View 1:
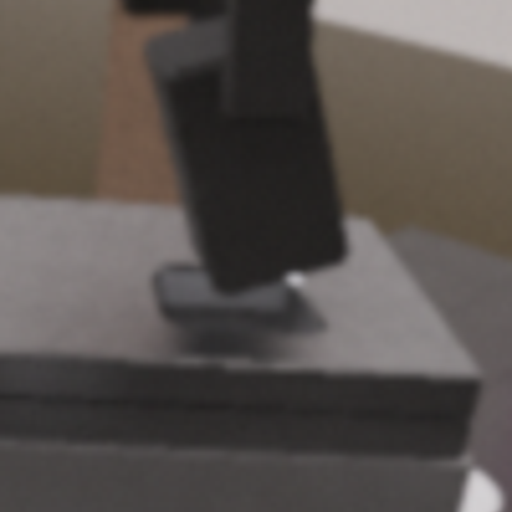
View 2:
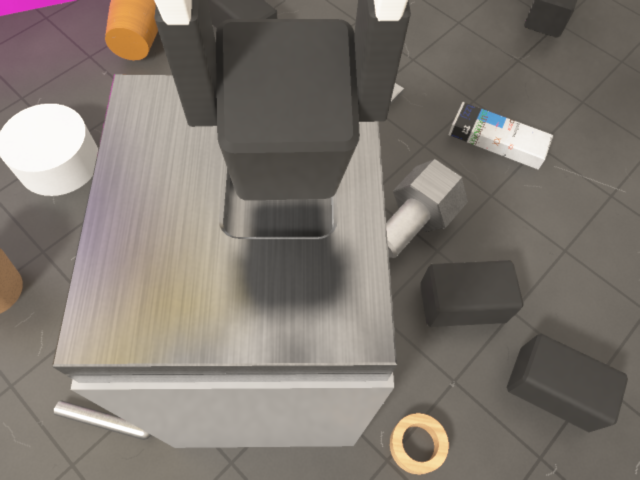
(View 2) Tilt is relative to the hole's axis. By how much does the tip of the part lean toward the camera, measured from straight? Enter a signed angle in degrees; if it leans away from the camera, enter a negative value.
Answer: -19°

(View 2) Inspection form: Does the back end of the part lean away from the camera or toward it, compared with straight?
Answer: The back end leans 19° toward the camera.

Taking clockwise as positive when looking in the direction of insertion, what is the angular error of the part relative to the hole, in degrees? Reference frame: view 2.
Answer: -3°

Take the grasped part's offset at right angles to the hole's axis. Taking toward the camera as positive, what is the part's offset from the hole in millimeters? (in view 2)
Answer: -4 mm

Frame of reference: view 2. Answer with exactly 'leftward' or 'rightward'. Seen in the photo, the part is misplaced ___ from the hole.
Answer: rightward

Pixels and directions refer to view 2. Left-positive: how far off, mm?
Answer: -2 mm

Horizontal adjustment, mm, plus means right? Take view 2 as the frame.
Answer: -2 mm
